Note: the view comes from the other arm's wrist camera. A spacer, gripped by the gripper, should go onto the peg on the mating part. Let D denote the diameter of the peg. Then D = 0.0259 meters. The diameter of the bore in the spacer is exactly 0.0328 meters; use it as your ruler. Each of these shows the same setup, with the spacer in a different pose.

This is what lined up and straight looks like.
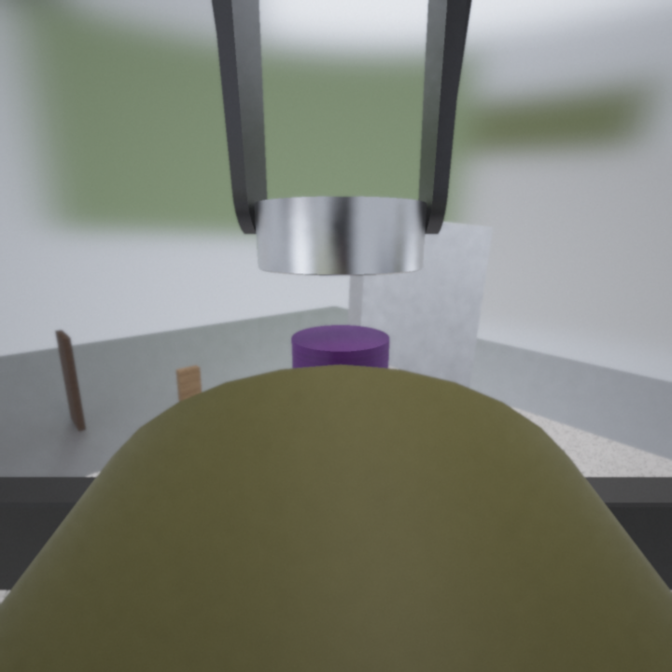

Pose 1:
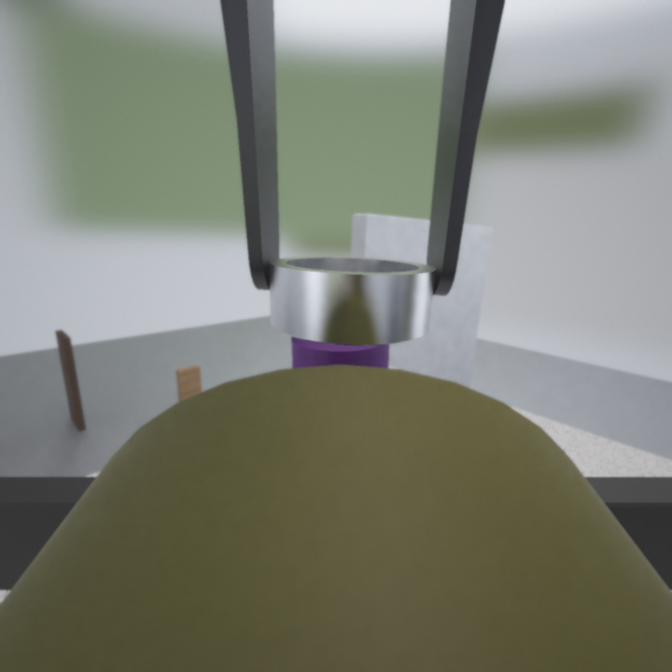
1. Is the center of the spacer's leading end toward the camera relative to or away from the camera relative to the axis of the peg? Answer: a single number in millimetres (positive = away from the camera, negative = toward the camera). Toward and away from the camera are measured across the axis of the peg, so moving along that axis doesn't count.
-0.5
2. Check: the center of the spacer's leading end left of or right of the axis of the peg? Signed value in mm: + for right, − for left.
2.4
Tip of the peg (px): [340, 336]
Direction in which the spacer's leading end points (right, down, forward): [-0.04, 0.95, 0.30]

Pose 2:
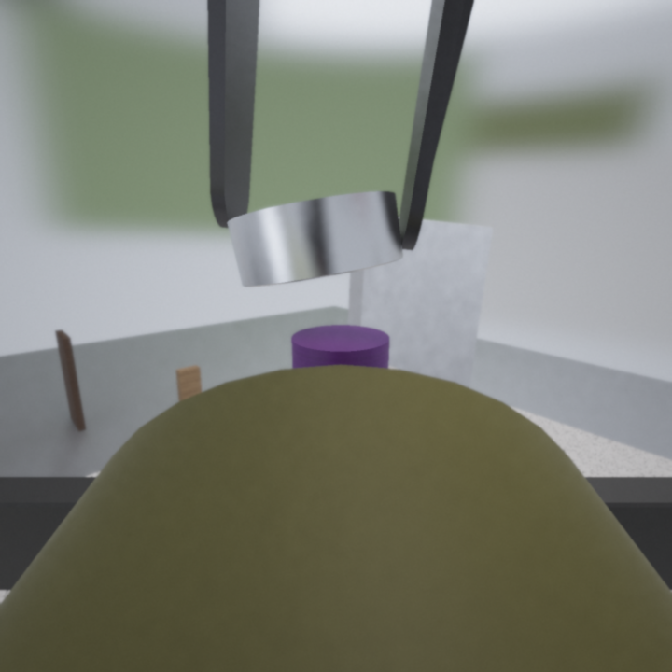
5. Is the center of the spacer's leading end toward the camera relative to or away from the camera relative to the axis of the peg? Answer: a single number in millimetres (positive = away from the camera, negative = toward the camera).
0.4
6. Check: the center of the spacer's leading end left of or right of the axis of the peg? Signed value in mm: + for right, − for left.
-4.5
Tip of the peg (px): [340, 336]
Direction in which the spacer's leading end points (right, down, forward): [0.17, 0.95, 0.25]

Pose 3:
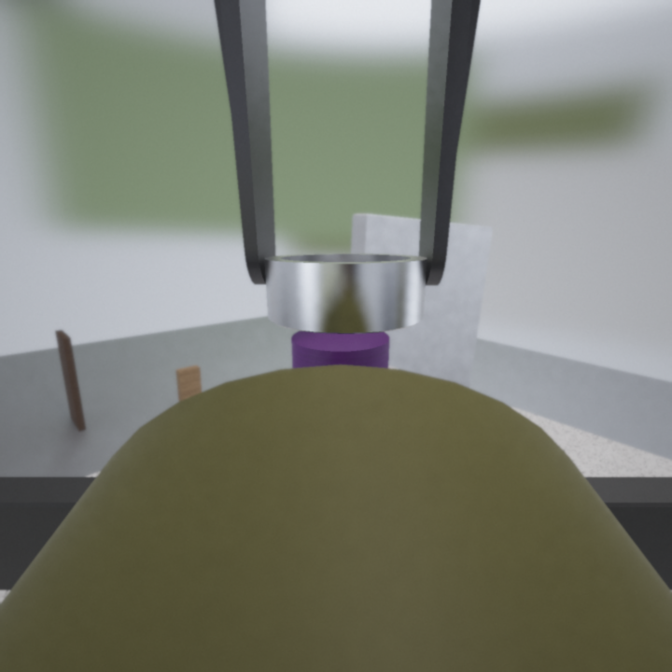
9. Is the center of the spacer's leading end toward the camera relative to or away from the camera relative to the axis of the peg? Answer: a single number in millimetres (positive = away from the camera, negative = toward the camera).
1.8
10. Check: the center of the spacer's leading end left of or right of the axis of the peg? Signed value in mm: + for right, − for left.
1.3
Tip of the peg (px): [340, 336]
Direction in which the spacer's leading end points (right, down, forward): [0.00, 0.96, 0.28]

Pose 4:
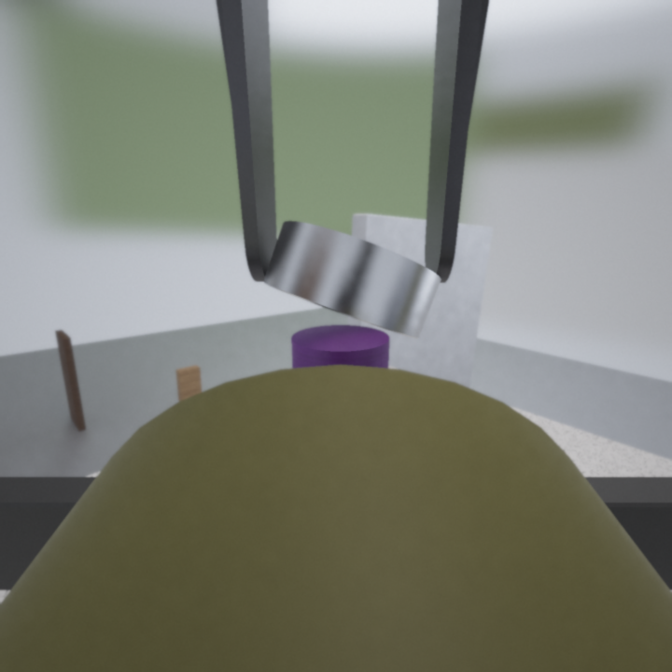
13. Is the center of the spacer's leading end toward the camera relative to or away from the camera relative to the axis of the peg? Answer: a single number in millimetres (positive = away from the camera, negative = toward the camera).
-3.1
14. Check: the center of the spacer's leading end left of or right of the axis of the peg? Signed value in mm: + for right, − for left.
0.2
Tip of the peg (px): [340, 336]
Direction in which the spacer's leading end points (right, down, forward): [-0.34, 0.94, 0.10]

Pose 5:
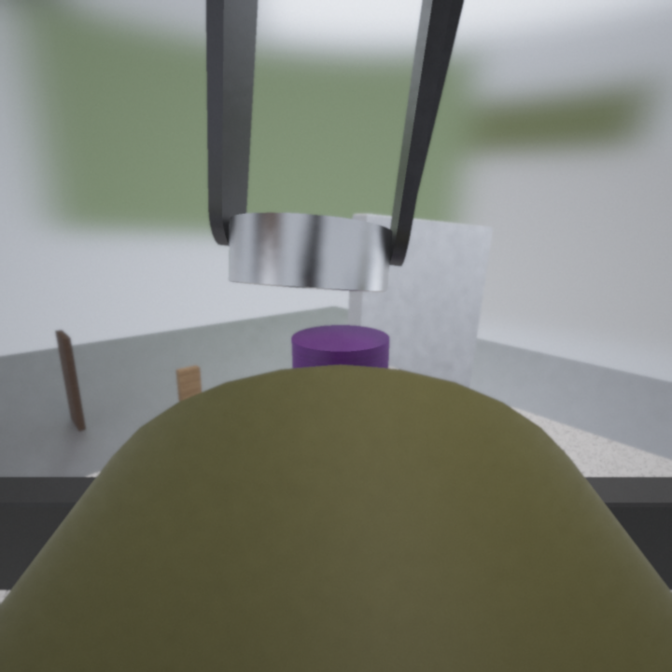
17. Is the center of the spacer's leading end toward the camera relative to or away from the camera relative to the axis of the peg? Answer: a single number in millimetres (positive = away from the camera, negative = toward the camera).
2.6
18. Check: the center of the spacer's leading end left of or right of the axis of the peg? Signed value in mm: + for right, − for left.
-8.0
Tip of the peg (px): [340, 336]
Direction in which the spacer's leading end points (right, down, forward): [-0.07, 0.98, 0.16]

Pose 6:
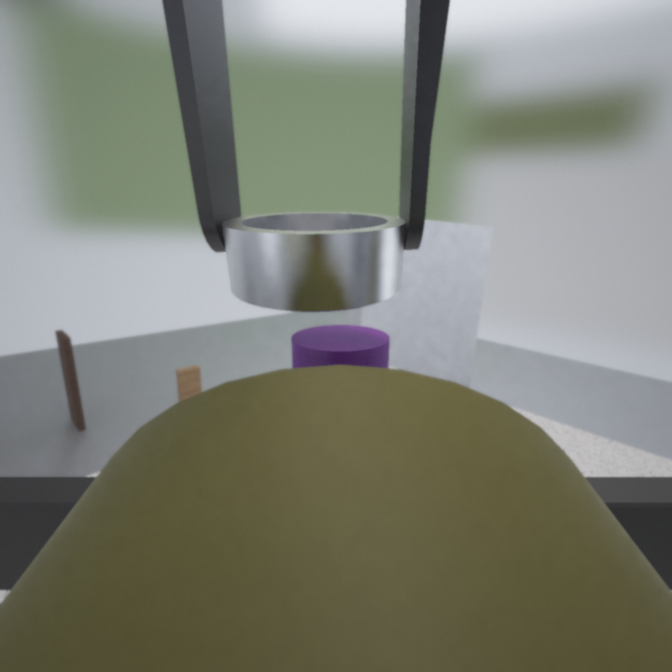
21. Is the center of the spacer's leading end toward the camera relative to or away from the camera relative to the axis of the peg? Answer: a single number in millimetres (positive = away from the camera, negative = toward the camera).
-3.8
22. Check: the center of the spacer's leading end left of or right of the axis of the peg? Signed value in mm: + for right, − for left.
-5.8
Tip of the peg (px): [340, 336]
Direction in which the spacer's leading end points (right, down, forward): [0.00, 0.91, 0.41]
